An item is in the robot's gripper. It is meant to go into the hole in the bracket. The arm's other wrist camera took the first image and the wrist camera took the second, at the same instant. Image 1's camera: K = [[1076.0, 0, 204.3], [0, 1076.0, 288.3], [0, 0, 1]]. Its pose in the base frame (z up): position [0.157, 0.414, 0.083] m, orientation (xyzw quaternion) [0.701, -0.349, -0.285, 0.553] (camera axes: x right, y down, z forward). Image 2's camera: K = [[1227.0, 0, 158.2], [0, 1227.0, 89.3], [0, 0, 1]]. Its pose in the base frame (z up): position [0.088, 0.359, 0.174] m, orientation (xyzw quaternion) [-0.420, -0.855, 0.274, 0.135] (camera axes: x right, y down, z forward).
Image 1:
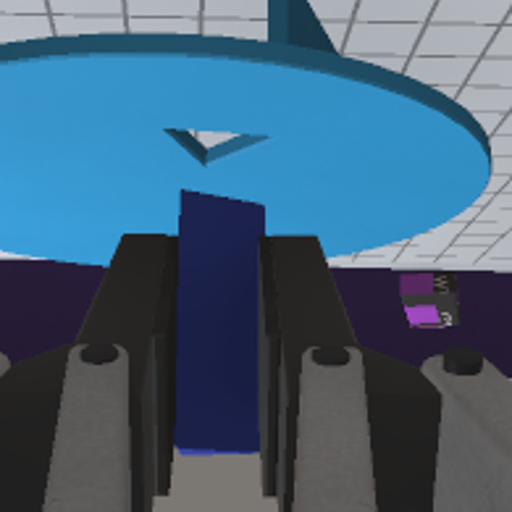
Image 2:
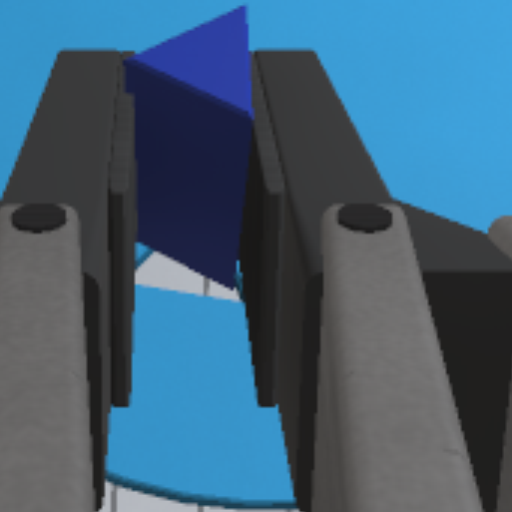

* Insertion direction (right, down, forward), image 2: [0.00, 0.58, 0.81]
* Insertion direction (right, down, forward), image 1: [0.01, -0.97, 0.23]
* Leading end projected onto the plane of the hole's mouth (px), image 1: [210, 137]
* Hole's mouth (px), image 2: [187, 256]
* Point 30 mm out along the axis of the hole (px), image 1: [214, 319]
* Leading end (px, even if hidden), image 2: [197, 239]
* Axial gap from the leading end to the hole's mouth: 11.3 mm
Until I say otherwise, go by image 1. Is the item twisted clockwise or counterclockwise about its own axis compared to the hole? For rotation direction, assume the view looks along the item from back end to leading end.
Clockwise
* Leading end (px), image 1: [209, 203]
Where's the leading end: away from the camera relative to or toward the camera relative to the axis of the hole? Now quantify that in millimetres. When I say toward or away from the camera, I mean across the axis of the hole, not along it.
Toward, 3.5 mm
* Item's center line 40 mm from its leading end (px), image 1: [206, 449]
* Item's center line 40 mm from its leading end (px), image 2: [207, 60]
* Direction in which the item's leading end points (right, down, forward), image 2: [0.00, 0.58, 0.81]
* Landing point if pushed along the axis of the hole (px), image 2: [195, 278]
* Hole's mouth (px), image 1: [216, 145]
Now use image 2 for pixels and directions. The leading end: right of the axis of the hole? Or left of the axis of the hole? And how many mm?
Right, 1.3 mm
